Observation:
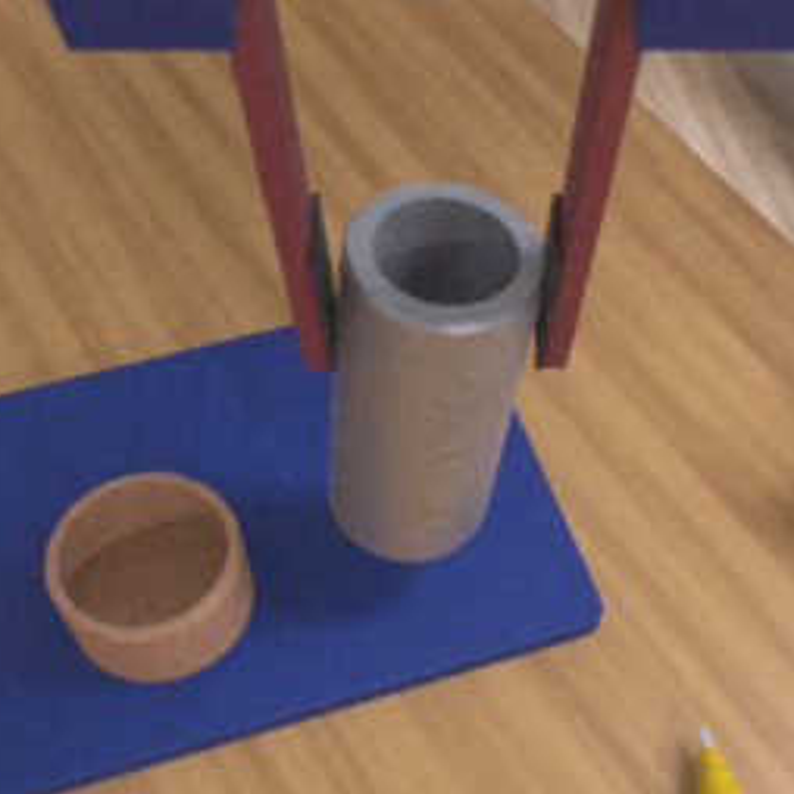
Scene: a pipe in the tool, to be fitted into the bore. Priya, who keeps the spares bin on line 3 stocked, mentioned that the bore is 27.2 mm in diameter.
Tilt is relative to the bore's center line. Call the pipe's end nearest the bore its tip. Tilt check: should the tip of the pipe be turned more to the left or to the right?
right
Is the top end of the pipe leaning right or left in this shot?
Right.
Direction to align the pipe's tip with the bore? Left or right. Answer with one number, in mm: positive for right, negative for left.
-43
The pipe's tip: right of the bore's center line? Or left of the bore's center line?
Right
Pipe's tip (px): (407, 492)
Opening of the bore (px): (143, 552)
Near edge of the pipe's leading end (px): (426, 560)
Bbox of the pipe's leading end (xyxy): [328, 428, 486, 560]
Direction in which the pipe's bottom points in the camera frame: [-0.11, 0.53, 0.84]
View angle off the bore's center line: 33 degrees
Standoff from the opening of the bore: 5 mm
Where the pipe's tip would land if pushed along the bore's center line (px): (408, 507)
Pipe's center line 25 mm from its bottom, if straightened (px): (404, 396)
